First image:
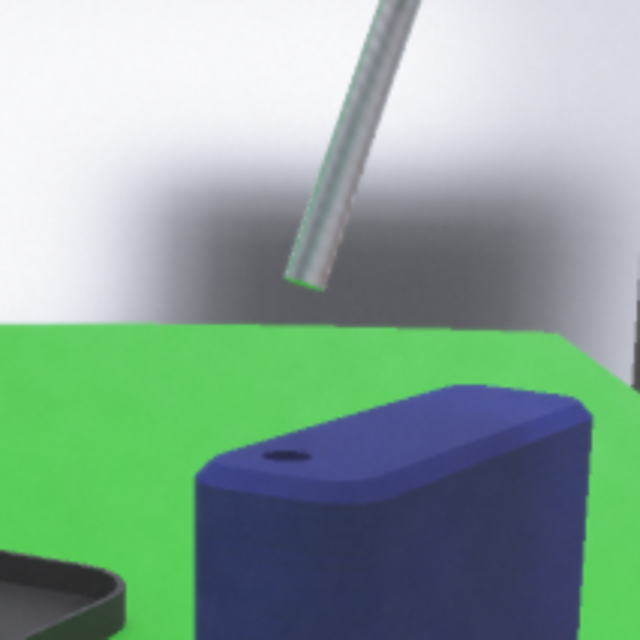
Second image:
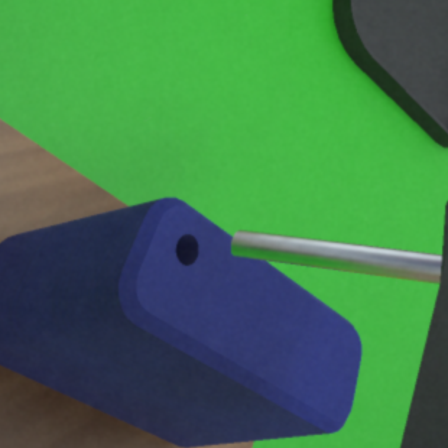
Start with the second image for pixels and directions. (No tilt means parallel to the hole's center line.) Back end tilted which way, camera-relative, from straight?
Away from the camera.

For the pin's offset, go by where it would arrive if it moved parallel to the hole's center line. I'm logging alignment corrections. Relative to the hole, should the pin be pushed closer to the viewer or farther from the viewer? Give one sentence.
It should be pushed farther from the viewer.

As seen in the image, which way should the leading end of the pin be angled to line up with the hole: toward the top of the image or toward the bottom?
bottom

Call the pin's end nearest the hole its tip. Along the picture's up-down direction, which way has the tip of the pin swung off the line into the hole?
Upward

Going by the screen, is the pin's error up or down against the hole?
The error is down on the screen.

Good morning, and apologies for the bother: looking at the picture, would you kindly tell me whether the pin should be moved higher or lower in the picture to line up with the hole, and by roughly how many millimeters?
Higher, by 0.6 mm
